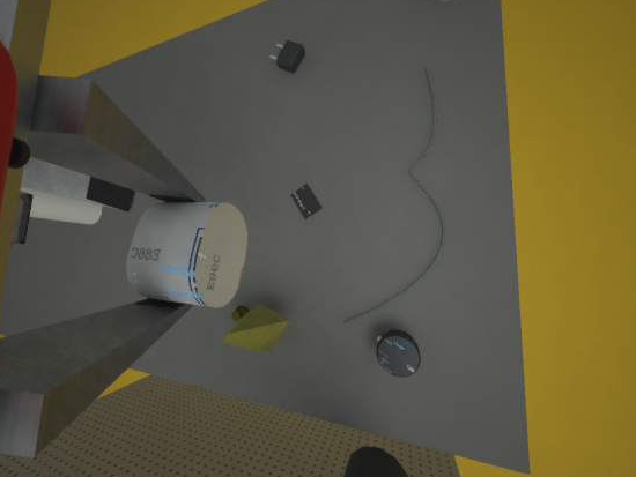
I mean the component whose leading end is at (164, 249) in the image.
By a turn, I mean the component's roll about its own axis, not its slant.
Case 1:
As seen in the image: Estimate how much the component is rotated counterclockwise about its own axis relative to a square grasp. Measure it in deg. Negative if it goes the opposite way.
-14

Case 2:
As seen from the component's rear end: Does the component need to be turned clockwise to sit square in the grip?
No

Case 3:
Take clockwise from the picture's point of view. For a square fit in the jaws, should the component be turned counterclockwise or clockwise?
Counterclockwise

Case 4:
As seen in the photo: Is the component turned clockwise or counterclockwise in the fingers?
Clockwise
